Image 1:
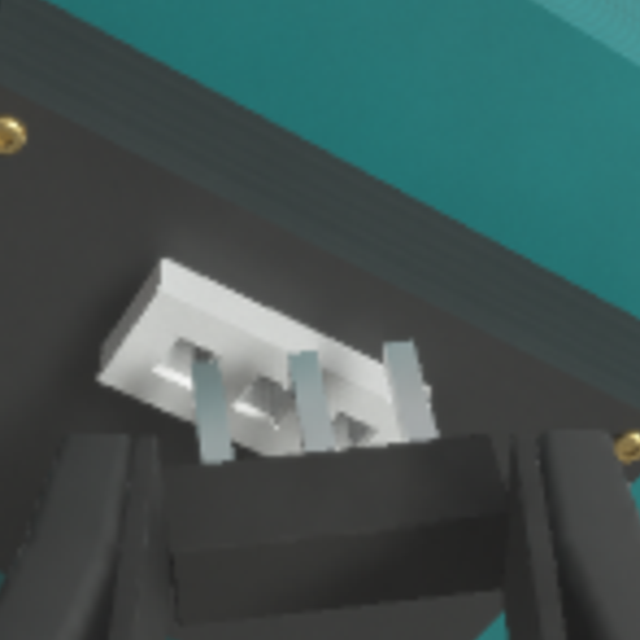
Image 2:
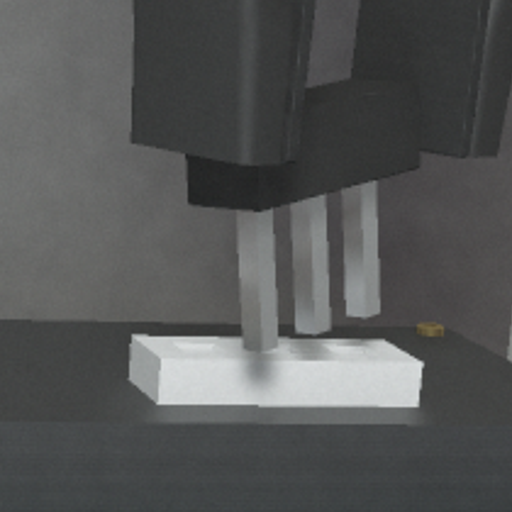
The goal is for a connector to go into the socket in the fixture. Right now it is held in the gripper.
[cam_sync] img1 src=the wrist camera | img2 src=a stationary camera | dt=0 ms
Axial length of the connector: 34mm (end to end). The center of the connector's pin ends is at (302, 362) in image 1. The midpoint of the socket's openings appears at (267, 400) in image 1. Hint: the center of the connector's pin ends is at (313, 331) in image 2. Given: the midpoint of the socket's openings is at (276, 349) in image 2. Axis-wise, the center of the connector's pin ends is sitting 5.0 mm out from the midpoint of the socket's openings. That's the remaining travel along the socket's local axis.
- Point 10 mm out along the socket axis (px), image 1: (266, 451)
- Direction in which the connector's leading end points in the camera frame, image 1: [-0.14, -0.71, 0.69]
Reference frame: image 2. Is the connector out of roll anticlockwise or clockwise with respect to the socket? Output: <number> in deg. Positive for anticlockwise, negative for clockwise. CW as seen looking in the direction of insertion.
33
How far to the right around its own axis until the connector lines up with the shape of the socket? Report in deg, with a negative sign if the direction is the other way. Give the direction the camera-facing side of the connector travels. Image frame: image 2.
-33
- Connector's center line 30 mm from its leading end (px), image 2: (305, 124)
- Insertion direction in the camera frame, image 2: [-0.06, 0.96, 0.28]
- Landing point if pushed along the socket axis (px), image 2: (309, 364)
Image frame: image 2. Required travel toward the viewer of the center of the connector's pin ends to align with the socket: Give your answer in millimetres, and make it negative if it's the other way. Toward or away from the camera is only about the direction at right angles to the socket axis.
-10.0
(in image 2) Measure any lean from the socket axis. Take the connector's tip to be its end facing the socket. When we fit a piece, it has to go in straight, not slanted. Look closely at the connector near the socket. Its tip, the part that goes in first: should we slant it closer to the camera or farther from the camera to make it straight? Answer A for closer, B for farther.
A
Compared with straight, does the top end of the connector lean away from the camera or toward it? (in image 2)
toward
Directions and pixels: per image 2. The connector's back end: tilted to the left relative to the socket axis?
Yes
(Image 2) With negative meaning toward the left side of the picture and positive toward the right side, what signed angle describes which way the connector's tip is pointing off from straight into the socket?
+7°
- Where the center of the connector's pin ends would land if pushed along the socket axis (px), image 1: (301, 337)
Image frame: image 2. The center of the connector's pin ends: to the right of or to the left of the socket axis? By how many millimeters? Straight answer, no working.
Right, 5.2 mm
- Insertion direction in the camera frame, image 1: [-0.02, -0.67, 0.75]
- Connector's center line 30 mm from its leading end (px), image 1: (337, 546)
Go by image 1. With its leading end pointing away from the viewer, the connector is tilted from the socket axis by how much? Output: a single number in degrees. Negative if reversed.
-4
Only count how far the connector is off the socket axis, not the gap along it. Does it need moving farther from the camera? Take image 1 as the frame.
Yes.
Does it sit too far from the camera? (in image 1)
No.
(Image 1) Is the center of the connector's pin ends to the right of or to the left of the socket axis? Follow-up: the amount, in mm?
Right, 4.5 mm
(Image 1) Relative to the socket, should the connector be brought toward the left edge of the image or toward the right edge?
It should be brought toward the left edge.
